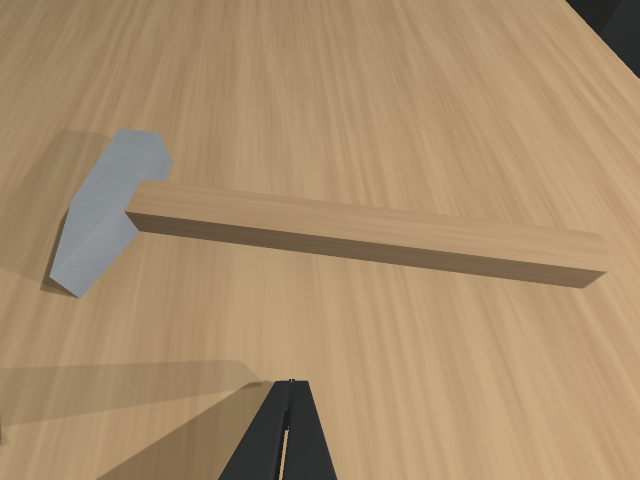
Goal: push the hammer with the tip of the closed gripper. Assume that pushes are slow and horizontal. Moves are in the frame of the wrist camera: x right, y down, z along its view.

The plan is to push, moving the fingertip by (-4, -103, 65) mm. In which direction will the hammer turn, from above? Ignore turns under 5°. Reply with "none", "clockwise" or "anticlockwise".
anticlockwise

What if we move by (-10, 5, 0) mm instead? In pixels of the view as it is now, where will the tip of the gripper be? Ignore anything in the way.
(261, 404)
